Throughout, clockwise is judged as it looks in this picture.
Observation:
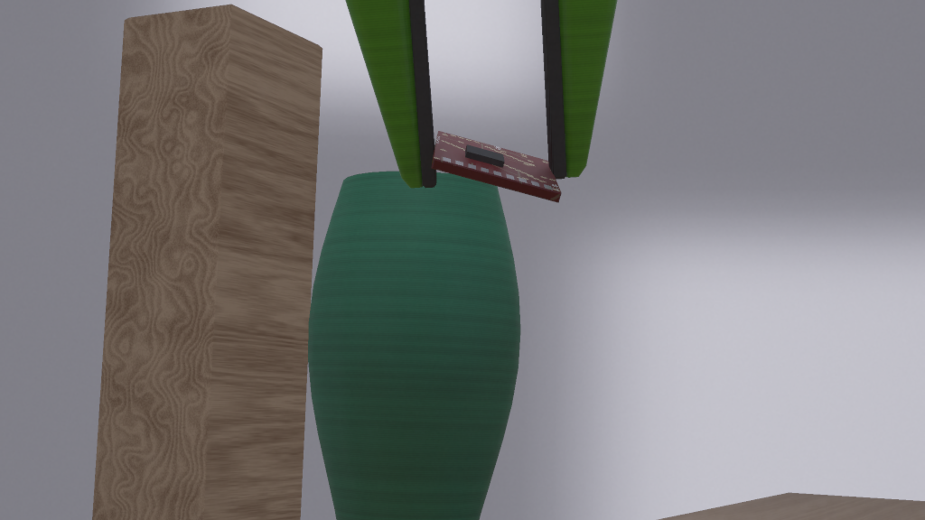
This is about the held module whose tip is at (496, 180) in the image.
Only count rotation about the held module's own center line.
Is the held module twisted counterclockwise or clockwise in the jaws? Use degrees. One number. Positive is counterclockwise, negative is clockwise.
-19.1

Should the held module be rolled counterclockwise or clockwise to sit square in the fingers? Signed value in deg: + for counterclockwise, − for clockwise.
+19.1
